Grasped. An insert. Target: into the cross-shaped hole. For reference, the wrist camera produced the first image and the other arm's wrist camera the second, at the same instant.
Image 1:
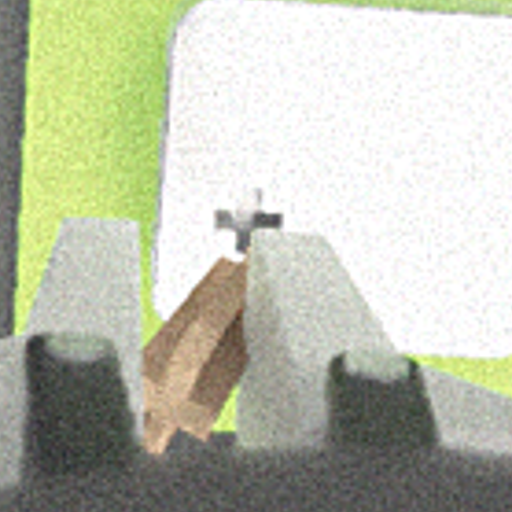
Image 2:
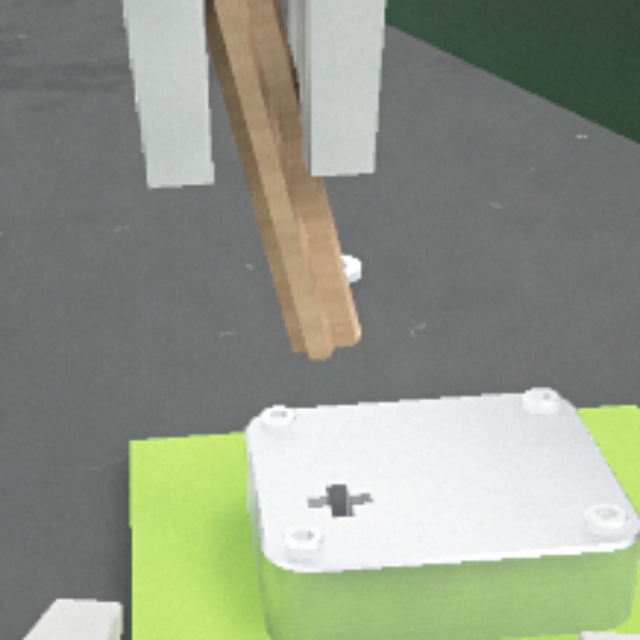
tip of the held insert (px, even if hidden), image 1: [250, 277]
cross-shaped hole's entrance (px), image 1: [248, 221]
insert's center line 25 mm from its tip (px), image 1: [216, 328]
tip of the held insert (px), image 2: [328, 347]
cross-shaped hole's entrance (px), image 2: [339, 499]
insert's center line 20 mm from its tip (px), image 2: [290, 201]
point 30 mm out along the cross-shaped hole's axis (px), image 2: [339, 301]
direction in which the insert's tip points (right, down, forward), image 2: [0.27, 0.83, 0.49]
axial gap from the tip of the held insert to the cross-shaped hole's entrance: 0.0237 m
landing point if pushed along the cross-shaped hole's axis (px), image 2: [329, 500]
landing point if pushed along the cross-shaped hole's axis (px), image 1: [236, 222]

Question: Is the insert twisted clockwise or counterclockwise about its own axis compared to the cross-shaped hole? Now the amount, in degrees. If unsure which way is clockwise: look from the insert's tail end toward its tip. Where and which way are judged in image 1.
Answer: 19 deg clockwise

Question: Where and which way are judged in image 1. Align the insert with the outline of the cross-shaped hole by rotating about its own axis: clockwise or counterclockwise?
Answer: counterclockwise

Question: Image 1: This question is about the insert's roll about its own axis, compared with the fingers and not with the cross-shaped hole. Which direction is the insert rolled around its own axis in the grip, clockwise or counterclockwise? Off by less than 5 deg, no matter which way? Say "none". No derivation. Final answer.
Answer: clockwise

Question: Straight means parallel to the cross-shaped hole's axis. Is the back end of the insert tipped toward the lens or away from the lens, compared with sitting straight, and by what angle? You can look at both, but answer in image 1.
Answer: Toward the lens, 9°

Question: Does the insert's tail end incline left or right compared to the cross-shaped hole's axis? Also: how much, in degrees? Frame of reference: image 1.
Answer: 11 deg left

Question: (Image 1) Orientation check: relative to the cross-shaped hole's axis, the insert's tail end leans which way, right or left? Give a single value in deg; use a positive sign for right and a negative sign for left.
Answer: -11
